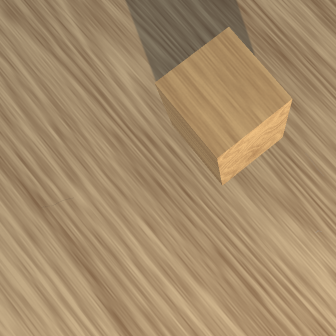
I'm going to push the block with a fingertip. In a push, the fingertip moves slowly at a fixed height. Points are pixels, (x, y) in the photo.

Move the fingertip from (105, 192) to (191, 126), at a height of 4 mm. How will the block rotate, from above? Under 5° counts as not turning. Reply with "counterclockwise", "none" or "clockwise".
clockwise
